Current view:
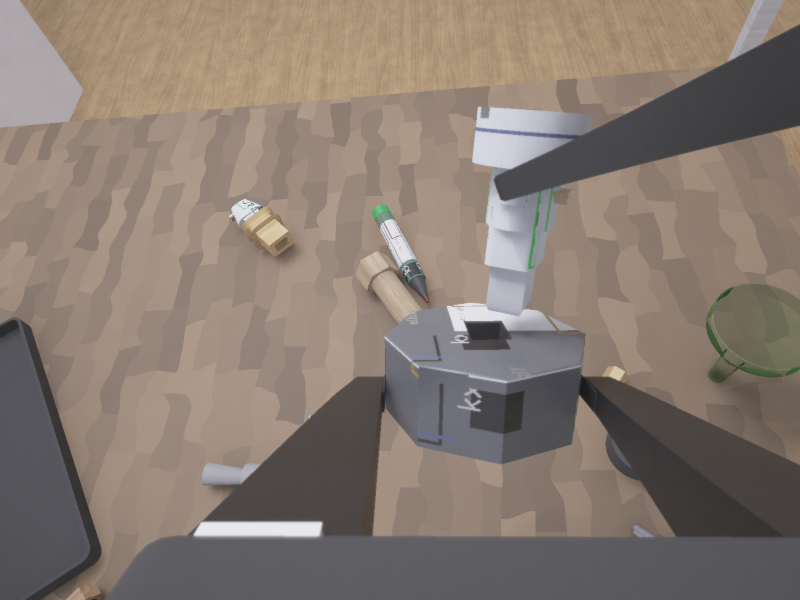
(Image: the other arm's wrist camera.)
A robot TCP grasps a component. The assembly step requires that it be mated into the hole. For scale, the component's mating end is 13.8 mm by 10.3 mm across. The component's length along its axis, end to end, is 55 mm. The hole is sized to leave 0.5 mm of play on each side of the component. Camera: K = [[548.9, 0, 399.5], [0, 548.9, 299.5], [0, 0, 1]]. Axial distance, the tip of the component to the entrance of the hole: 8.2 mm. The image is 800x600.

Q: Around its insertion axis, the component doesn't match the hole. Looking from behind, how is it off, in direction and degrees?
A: Clockwise by 25°

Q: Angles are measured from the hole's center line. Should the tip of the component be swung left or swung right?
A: It should be swung right.

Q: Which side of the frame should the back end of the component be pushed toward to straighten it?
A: Left

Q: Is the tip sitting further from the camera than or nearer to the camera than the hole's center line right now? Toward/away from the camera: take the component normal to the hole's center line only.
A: Nearer
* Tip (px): (508, 307)
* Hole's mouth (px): (486, 329)
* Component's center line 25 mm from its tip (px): (520, 224)
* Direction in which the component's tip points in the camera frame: [-0.07, 0.94, 0.32]
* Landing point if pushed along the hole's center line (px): (506, 333)
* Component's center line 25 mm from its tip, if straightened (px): (513, 223)
